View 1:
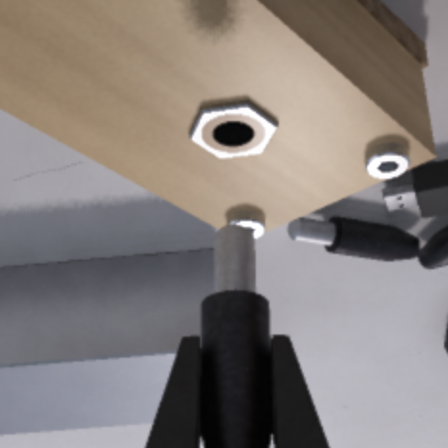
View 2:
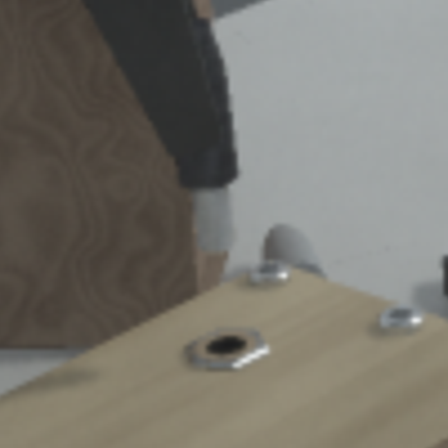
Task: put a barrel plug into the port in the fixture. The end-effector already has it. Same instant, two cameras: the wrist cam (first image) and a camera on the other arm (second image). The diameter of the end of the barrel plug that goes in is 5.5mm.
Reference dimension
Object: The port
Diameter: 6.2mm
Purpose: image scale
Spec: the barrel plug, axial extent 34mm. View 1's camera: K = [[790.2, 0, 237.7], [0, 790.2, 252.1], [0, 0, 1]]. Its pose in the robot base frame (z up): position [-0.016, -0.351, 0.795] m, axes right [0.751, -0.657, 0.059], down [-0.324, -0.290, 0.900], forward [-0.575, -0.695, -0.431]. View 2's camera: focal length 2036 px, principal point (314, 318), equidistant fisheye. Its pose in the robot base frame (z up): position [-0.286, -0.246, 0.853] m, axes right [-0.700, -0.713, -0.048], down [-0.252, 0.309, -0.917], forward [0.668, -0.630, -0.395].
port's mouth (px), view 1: (233, 134)
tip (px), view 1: (234, 231)
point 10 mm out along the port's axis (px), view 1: (234, 192)
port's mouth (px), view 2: (226, 345)
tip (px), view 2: (217, 248)
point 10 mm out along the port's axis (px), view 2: (218, 284)
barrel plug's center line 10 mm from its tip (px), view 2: (209, 184)
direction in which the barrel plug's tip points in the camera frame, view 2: [0.10, 0.89, 0.44]
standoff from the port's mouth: 15.8 mm
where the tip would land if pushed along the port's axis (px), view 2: (230, 345)
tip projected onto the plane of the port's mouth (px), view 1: (233, 136)

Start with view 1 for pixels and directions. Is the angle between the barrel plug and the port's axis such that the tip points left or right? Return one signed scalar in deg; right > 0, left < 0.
0

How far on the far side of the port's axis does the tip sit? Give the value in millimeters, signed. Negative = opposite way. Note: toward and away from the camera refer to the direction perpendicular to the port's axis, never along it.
+0.6
